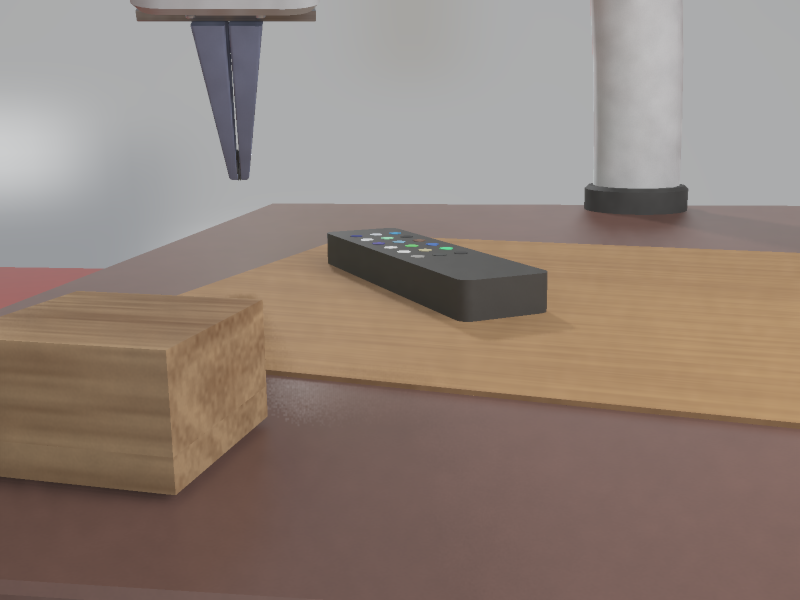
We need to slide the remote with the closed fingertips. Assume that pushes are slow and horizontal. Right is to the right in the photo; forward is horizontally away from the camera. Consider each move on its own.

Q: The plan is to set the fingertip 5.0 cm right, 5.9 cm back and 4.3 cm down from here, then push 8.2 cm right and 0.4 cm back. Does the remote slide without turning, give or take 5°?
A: No.

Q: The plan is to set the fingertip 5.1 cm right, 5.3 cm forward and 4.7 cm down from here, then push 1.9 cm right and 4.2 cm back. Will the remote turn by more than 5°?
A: No

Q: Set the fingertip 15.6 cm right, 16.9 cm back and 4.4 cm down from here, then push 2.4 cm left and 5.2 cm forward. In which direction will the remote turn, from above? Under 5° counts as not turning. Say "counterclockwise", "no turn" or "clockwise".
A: no turn

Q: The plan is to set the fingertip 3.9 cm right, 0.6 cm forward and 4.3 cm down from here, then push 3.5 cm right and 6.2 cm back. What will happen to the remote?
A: It slides along with almost no turn.
